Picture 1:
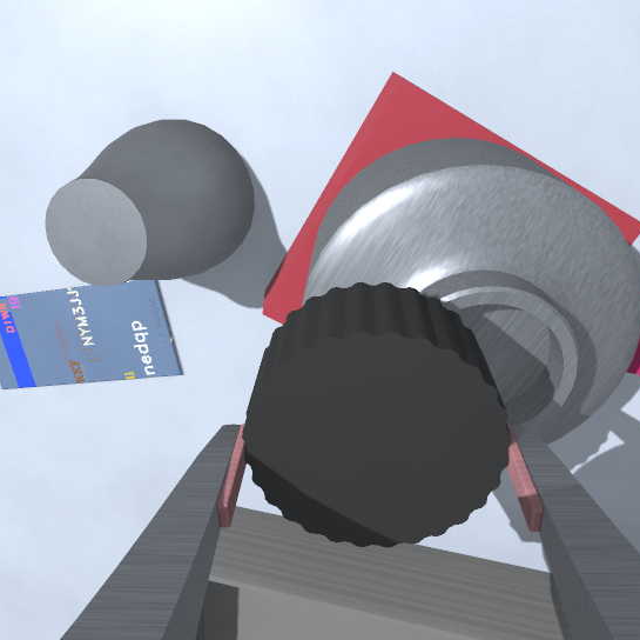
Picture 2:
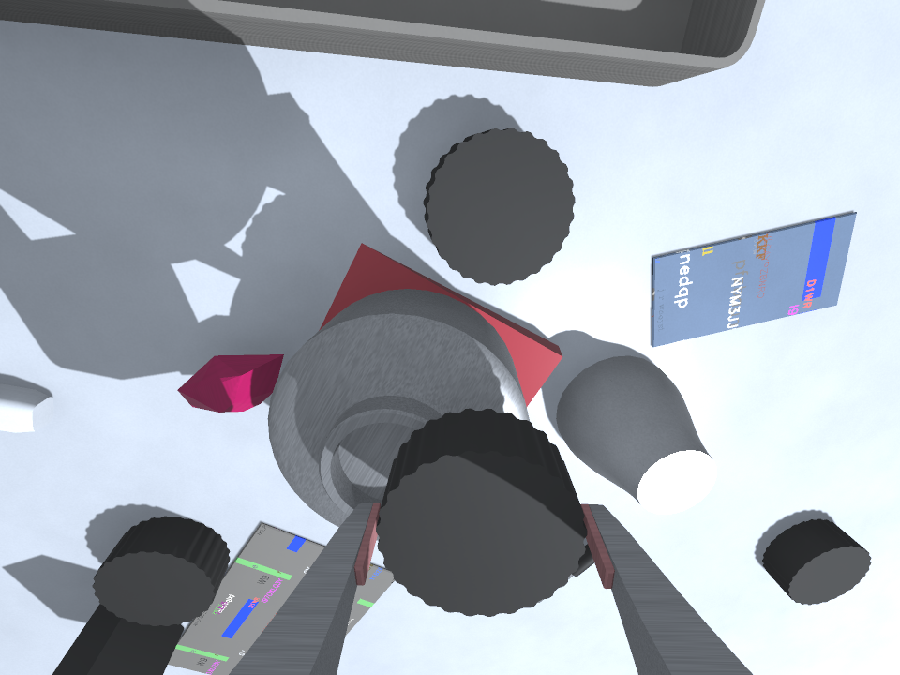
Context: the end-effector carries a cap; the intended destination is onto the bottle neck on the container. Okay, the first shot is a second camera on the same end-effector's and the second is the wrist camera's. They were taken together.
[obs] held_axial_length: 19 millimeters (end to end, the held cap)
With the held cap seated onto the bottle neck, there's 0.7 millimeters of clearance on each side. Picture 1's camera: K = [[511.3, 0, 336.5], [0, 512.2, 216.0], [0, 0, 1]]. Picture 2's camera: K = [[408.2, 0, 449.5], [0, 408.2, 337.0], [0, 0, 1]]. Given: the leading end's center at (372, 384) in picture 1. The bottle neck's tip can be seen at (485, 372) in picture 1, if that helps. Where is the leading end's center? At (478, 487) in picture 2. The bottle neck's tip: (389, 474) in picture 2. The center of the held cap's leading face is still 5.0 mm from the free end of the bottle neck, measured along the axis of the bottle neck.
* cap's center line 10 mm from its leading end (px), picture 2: (479, 512)
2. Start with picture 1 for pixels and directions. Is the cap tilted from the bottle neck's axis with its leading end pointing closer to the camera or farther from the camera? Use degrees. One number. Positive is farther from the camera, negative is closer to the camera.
0
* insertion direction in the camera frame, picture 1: [0.03, -0.32, 0.95]
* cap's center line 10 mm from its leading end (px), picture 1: (373, 414)
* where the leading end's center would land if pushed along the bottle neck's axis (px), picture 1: (371, 370)
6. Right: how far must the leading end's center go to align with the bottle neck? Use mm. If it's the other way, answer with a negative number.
25.8
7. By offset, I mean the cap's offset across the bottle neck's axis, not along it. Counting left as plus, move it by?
-25.8 mm
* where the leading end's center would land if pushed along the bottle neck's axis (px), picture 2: (477, 475)
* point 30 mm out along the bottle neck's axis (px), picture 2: (366, 557)
